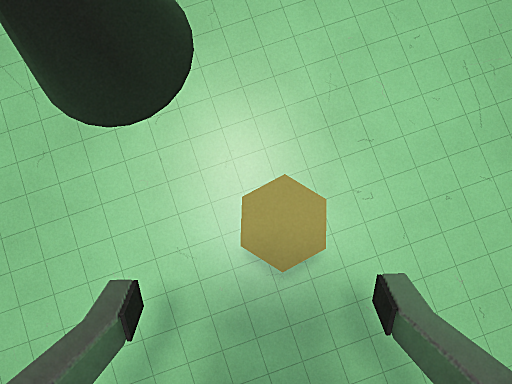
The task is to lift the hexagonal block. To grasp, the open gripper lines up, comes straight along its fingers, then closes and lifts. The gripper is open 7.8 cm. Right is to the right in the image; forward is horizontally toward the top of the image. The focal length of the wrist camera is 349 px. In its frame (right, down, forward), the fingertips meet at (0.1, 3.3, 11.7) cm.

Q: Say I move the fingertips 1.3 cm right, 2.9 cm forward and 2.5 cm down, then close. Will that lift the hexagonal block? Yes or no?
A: Yes

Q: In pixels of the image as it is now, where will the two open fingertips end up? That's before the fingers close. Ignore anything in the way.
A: (195, 210) and (382, 205)
